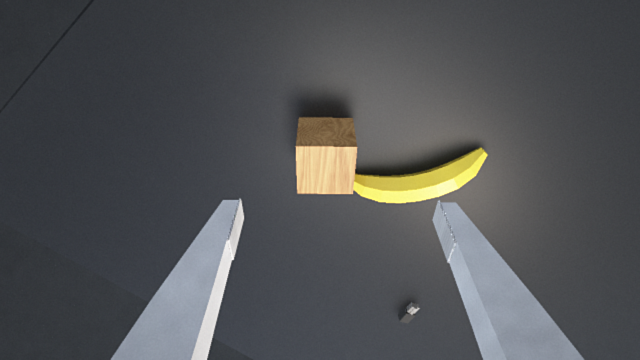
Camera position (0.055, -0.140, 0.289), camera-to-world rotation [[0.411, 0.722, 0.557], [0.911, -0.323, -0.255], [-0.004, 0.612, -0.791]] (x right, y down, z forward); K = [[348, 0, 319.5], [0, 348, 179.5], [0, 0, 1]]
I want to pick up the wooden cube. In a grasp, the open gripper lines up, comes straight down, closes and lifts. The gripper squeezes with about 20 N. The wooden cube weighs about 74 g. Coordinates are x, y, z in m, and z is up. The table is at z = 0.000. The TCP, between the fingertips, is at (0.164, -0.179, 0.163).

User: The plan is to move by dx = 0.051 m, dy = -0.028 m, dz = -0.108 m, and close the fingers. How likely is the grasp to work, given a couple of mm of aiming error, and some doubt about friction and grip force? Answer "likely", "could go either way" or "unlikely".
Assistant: unlikely
